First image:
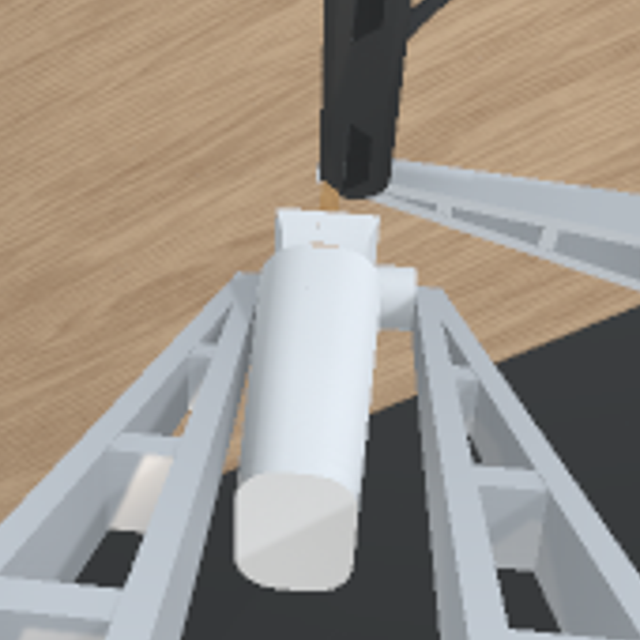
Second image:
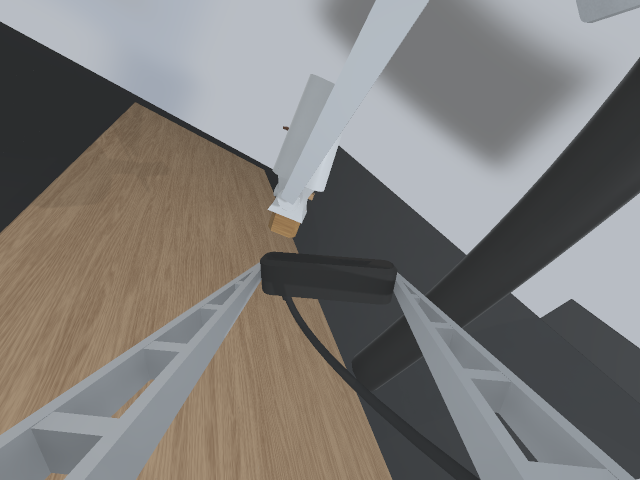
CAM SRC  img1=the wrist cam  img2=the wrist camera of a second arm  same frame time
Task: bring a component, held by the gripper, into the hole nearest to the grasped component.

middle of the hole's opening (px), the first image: (356, 159)
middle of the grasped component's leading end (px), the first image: (329, 216)
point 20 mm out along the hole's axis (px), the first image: (345, 251)
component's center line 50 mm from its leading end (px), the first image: (305, 439)
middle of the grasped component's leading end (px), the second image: (280, 233)
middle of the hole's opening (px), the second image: (285, 256)
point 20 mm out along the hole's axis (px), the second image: (285, 217)
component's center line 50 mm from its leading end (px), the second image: (319, 123)
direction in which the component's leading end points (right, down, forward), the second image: [-0.37, 0.82, 0.43]
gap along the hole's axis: 10.8 mm
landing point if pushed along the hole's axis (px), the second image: (281, 253)
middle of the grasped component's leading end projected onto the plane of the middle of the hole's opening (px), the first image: (336, 169)

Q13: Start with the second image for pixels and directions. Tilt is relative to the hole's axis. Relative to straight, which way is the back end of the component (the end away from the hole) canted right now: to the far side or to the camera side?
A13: Camera side

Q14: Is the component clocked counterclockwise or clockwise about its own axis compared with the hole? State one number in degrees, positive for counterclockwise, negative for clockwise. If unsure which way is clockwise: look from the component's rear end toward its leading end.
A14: 0

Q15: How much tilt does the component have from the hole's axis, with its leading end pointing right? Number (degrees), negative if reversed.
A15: -18

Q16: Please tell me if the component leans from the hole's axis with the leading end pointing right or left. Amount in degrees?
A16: left, 18 degrees

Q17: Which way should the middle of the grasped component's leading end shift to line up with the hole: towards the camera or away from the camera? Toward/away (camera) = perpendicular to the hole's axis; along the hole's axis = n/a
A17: towards

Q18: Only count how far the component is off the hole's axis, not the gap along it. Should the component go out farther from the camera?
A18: No
